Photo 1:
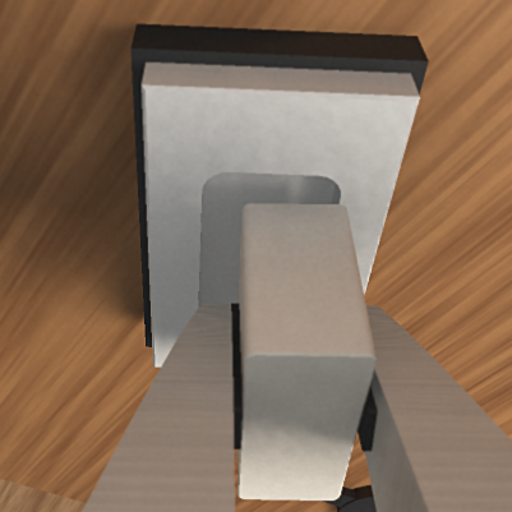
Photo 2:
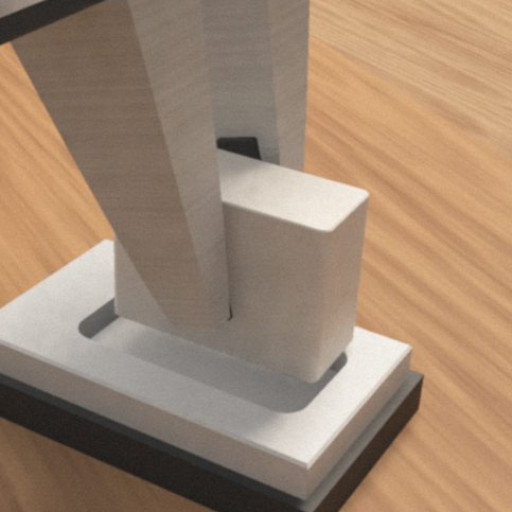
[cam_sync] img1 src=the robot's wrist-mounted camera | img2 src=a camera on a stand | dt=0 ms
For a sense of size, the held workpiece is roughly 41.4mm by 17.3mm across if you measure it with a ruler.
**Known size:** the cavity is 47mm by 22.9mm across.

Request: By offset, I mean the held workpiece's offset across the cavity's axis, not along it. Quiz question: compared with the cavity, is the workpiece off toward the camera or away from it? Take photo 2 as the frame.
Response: Away from it

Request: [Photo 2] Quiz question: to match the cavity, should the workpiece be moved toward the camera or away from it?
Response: Toward it

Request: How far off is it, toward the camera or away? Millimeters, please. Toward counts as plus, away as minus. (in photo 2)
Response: -3.0 mm

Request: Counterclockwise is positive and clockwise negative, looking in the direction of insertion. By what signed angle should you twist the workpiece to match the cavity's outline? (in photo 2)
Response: -2°

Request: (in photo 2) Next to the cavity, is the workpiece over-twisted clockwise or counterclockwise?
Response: counterclockwise

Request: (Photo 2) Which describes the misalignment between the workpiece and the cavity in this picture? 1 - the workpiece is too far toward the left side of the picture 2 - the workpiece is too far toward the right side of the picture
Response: 2
